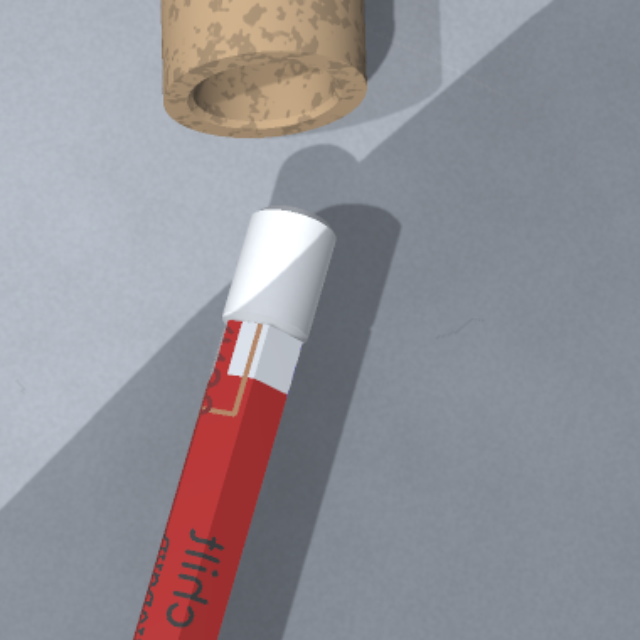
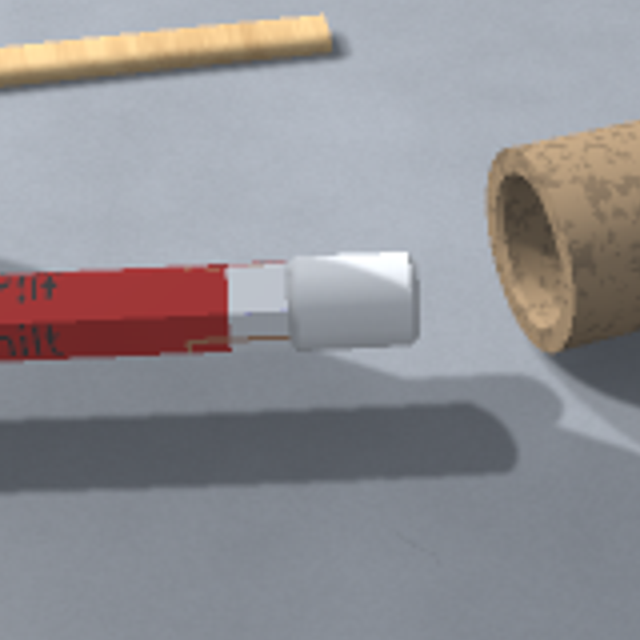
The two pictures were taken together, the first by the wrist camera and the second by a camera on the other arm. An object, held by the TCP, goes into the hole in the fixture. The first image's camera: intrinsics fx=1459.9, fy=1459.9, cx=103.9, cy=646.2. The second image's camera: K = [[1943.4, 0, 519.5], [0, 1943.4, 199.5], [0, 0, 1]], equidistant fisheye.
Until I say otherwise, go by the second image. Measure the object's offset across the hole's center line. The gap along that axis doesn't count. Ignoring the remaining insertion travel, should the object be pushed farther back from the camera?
Yes.
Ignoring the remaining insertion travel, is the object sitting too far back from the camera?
No.
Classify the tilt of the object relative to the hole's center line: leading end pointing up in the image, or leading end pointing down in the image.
Down
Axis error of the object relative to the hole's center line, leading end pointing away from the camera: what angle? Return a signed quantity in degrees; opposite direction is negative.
-14
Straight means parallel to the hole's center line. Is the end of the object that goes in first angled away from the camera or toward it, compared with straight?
toward
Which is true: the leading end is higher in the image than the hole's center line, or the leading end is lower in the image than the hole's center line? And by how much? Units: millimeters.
2.3 mm lower
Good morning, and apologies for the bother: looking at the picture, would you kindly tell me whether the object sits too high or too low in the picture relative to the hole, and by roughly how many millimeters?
Too low, by 2.3 mm
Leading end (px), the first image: (295, 221)
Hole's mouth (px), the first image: (264, 97)
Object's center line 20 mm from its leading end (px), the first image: (249, 380)
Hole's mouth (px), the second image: (528, 251)
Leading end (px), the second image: (418, 298)
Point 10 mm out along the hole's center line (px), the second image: (448, 270)
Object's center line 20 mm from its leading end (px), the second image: (238, 307)
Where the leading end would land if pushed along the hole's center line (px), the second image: (540, 268)
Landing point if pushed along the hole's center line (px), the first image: (292, 98)
